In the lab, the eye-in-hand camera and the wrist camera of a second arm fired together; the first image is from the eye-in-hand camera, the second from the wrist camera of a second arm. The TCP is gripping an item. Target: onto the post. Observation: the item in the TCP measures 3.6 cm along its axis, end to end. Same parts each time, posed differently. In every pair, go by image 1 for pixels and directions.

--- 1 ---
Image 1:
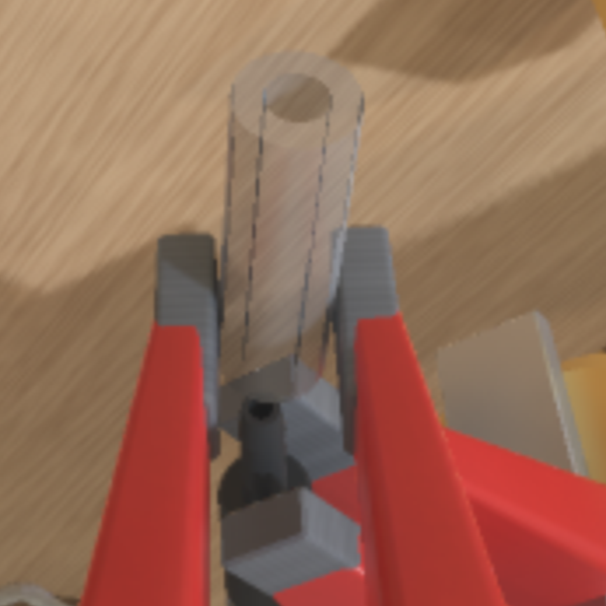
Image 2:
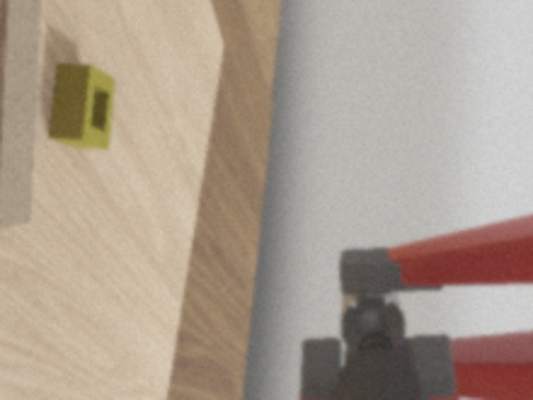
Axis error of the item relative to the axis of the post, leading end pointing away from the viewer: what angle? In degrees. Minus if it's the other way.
-1
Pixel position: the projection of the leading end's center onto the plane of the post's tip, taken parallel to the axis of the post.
[272, 404]

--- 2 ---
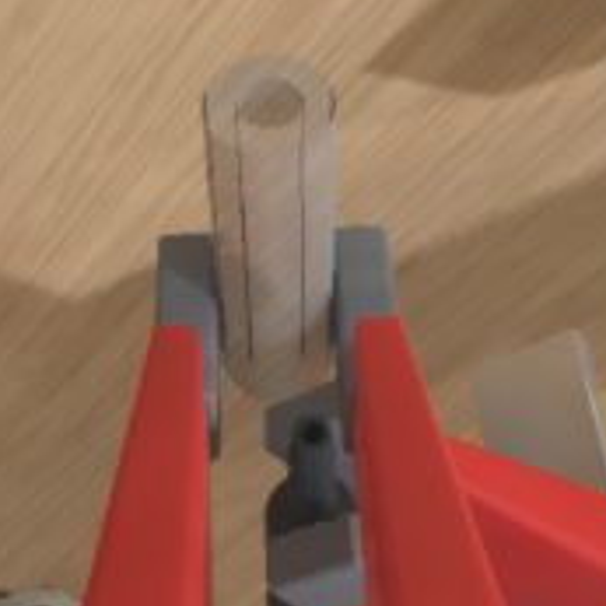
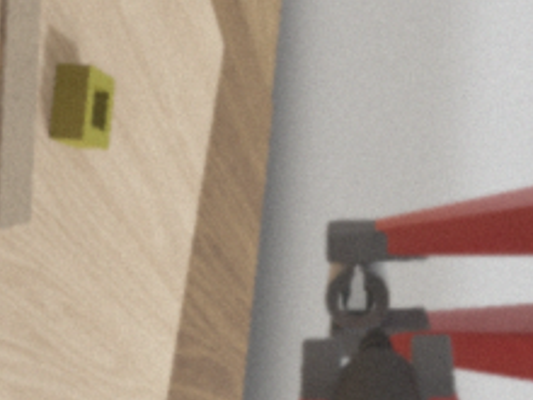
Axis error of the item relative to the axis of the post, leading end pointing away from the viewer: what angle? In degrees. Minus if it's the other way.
0
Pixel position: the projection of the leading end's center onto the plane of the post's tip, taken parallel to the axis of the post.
[279, 408]

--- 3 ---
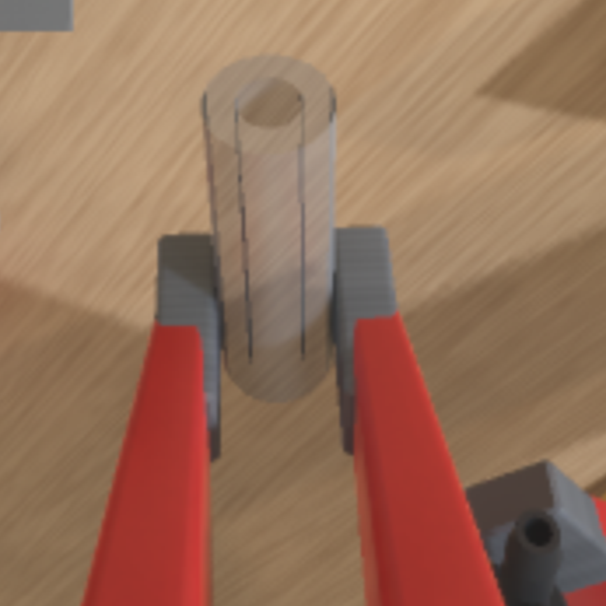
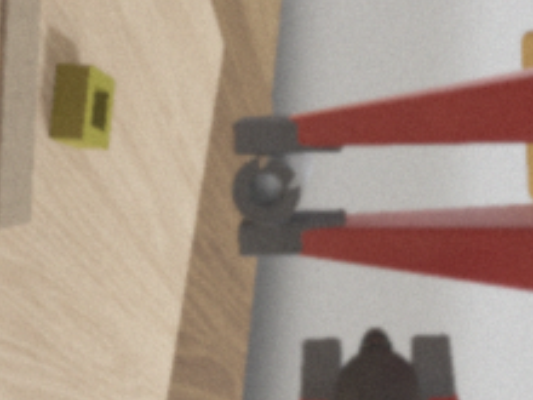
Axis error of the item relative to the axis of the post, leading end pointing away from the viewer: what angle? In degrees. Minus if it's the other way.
0
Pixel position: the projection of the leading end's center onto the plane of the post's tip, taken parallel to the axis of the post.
[277, 375]

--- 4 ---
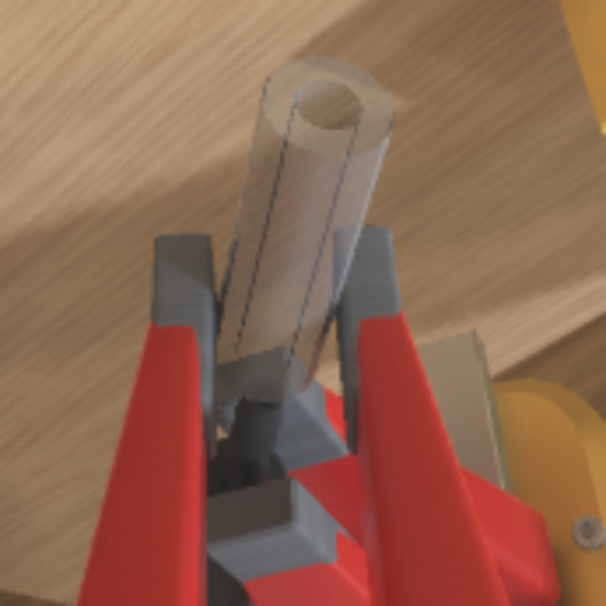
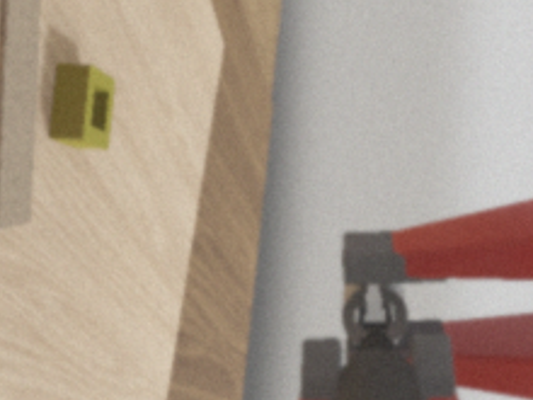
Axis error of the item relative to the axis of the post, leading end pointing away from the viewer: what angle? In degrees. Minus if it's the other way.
0
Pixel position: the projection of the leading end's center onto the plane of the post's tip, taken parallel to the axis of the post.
[253, 393]

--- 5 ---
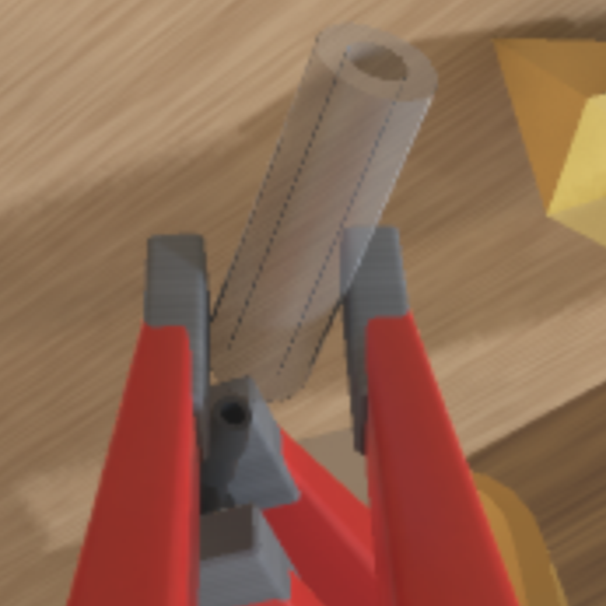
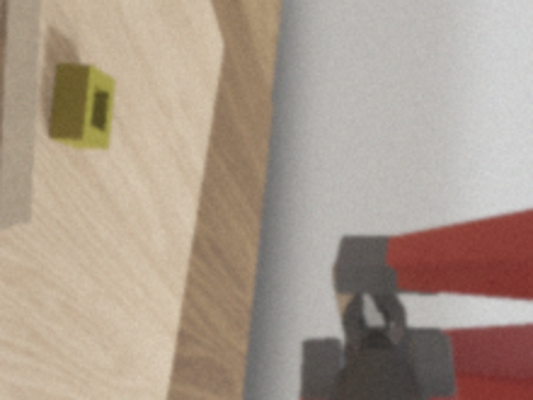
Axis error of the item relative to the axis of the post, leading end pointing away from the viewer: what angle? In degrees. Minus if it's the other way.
-5
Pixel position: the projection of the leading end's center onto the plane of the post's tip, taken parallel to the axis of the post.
[233, 413]

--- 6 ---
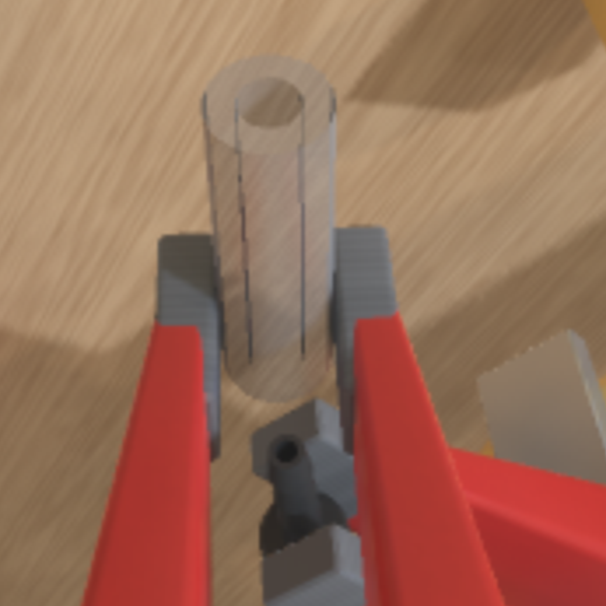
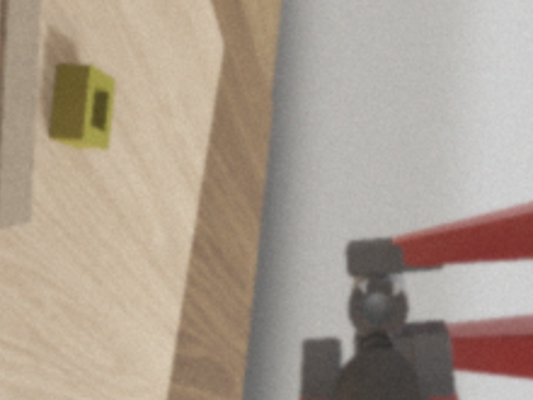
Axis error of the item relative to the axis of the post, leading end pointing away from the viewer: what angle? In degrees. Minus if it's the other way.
2
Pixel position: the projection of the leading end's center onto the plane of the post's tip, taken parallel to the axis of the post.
[297, 455]
